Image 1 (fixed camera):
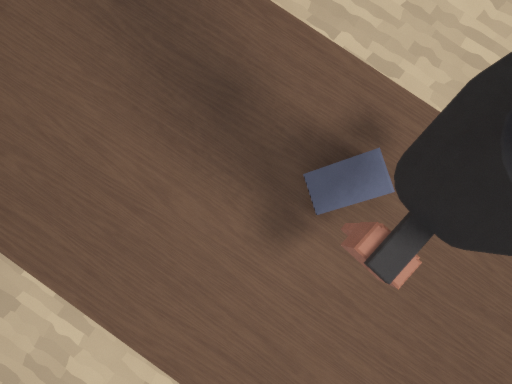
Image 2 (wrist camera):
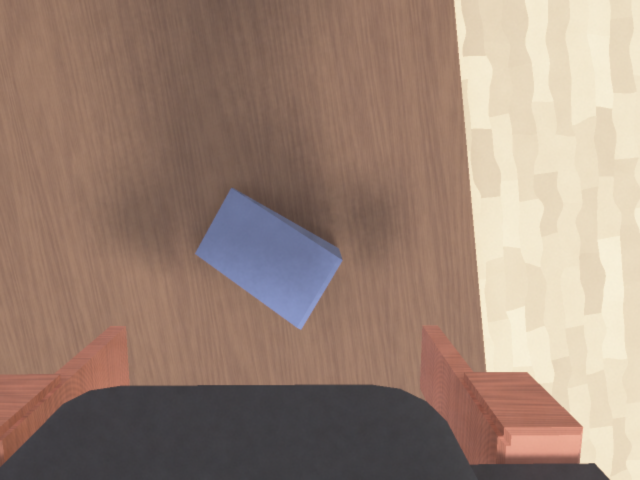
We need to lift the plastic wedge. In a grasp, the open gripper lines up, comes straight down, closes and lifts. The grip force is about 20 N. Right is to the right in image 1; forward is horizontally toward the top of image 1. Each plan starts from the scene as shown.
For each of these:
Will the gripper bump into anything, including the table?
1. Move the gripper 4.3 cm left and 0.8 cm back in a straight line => No
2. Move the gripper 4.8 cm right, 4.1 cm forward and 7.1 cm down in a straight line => Yes
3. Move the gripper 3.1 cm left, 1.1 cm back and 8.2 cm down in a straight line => Yes
